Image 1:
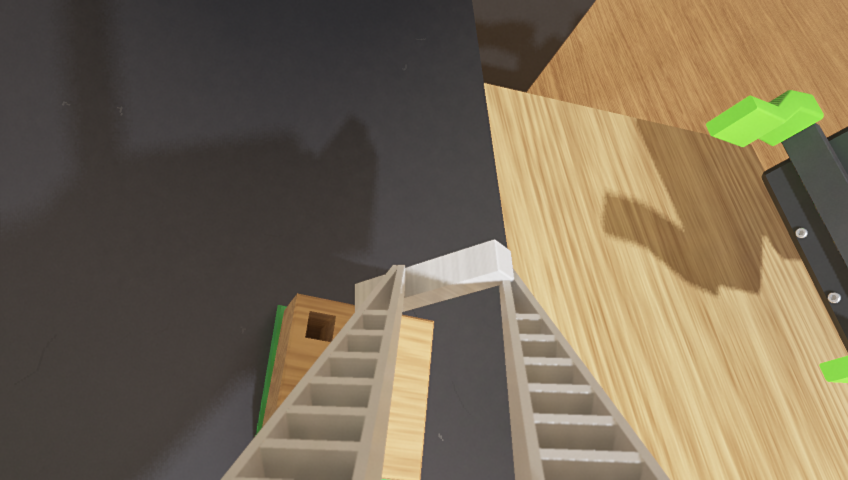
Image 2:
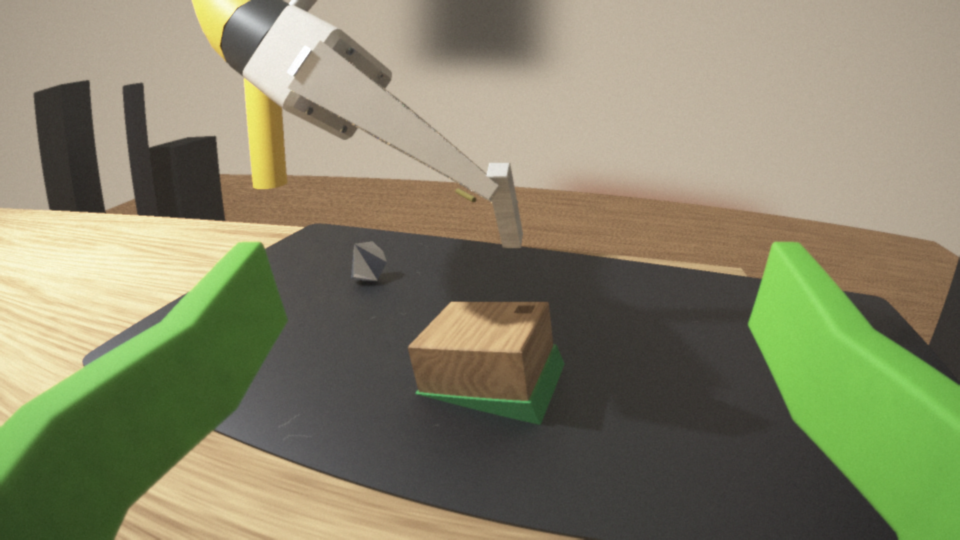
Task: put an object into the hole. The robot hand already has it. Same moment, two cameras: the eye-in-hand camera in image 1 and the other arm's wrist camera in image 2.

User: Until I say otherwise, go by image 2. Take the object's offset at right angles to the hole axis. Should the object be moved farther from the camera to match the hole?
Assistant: Yes

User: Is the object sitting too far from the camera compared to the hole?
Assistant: No

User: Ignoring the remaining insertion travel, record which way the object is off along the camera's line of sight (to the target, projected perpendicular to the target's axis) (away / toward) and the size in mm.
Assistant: Toward, 4.2 mm

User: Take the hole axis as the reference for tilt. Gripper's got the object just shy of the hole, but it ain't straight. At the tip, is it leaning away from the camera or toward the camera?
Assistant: Away

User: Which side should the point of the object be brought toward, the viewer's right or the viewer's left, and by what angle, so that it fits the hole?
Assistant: The viewer's left, 2.2°

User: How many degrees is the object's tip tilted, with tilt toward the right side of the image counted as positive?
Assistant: 2.2°

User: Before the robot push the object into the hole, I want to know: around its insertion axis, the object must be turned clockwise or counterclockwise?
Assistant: Clockwise

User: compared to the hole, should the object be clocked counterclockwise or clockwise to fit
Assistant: clockwise

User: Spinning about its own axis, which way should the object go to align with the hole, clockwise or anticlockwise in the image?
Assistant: It should go clockwise.

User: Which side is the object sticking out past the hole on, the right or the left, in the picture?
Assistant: left

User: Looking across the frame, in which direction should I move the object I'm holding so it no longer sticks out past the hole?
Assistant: To the right.

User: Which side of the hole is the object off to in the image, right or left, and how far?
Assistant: Left, 1.3 mm
